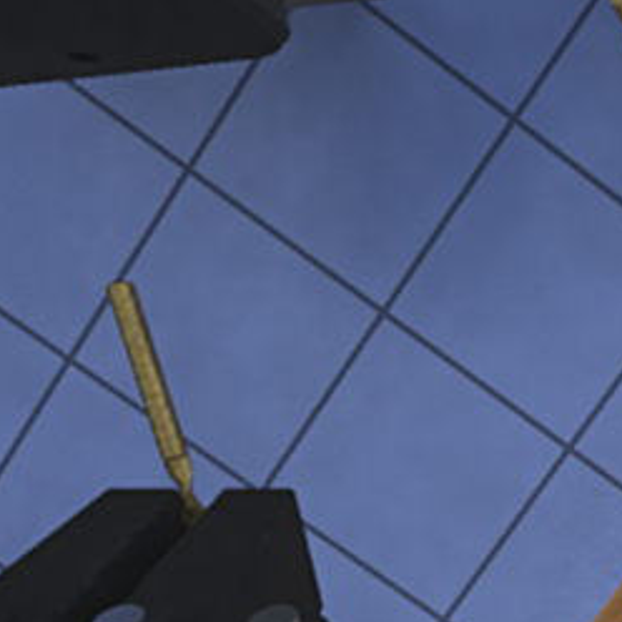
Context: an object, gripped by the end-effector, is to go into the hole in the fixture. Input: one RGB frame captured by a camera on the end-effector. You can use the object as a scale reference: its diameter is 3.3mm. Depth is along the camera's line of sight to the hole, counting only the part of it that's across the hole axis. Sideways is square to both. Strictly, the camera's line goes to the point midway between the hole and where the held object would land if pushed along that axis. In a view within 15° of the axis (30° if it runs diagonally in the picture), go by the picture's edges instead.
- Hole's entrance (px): (83, 57)
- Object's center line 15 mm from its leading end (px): (156, 399)
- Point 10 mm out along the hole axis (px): (100, 142)
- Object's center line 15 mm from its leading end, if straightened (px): (143, 401)
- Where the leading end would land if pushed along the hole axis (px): (73, 54)
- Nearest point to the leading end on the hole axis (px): (128, 284)
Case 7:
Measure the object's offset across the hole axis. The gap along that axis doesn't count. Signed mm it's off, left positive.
1 mm
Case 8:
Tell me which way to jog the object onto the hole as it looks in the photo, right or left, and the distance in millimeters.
Right, 1 millimeter
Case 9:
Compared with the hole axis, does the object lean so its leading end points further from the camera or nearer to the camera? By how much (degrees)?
5 degrees further
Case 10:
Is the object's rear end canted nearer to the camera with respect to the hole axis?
Yes
